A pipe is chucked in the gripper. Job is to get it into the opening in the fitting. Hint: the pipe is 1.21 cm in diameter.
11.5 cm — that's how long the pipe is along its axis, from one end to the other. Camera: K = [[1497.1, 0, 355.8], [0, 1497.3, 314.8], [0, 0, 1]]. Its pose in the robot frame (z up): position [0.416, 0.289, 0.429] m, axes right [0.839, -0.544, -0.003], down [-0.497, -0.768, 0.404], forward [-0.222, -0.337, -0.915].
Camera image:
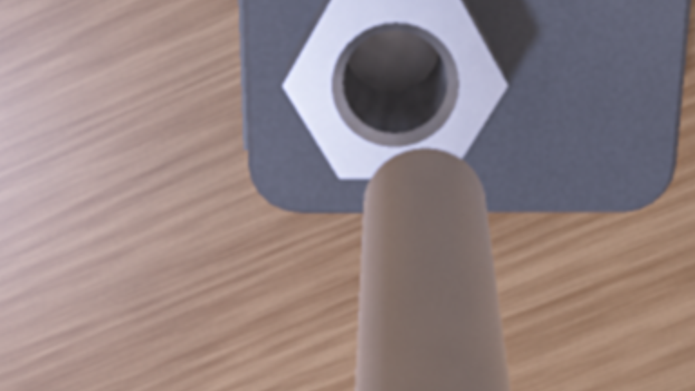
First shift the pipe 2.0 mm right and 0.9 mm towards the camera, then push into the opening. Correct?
No. That move goes the wrong way. Swing the pipe's back end 4° towards the camera, pivoting on its tip. Shift the pipe 2.0 mm left and 0.9 mm towards the camera. Then guide it straight in.
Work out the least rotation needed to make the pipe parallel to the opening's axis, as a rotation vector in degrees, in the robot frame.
[-2, 3, 0]
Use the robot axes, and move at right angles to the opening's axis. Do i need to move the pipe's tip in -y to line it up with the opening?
no
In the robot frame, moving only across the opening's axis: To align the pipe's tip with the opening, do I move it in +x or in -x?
-x
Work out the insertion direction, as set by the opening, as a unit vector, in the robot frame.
[0.00, 0.00, -1.00]
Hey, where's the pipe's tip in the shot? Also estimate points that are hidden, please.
[424, 204]
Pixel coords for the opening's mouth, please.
[395, 85]
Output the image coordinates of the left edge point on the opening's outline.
[342, 91]
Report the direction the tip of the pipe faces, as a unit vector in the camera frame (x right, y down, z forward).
[0.02, -0.46, 0.89]
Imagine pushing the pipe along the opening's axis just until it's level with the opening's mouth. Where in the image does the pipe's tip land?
[411, 91]
